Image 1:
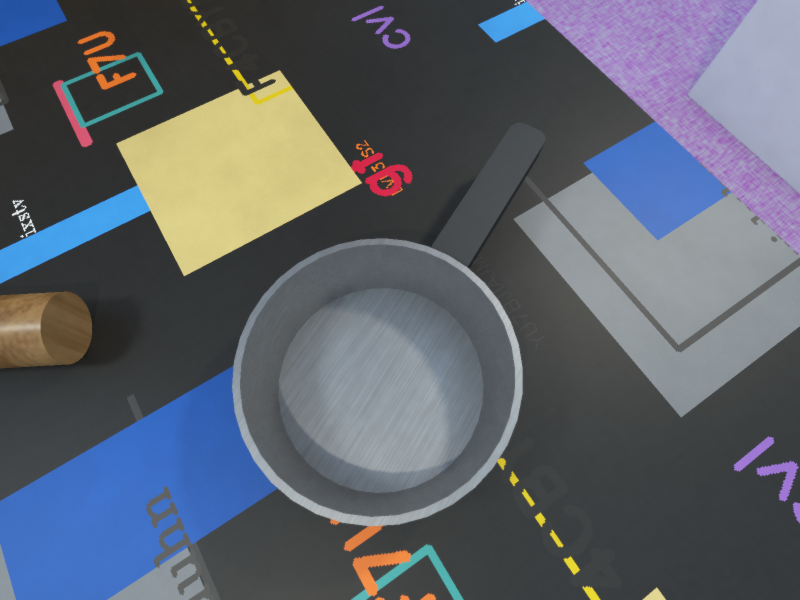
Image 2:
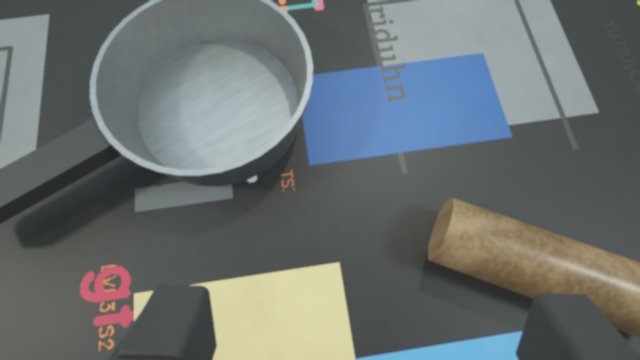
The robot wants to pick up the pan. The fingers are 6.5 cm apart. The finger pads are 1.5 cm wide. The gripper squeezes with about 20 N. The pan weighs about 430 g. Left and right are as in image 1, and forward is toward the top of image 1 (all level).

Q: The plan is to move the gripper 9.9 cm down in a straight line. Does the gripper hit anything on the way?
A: No
